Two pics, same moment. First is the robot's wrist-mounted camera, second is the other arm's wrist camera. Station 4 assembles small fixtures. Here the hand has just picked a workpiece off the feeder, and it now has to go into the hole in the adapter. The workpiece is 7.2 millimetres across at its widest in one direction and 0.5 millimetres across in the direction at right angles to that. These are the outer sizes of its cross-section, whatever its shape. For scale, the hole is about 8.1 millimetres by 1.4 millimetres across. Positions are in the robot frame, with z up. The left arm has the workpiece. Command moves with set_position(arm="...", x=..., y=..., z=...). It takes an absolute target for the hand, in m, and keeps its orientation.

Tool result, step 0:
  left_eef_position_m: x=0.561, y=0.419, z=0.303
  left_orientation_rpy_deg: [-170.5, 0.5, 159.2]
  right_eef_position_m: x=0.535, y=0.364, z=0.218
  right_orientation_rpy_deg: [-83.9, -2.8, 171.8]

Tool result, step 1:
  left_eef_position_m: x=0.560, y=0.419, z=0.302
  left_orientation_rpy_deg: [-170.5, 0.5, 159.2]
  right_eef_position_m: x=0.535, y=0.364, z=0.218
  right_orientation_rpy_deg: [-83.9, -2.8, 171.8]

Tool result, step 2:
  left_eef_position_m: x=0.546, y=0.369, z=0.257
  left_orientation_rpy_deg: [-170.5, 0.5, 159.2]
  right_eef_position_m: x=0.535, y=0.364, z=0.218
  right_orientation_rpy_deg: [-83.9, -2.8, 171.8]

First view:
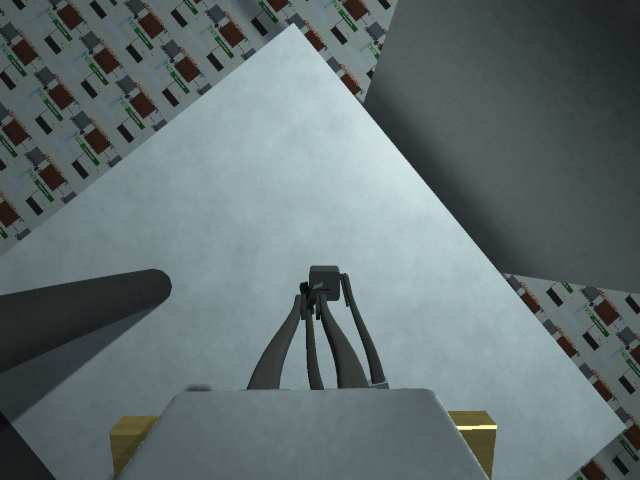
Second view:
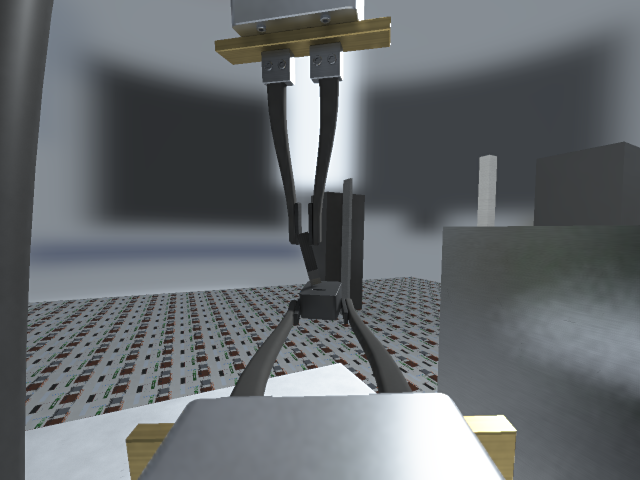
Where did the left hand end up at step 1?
x=0.560, y=0.419, z=0.302
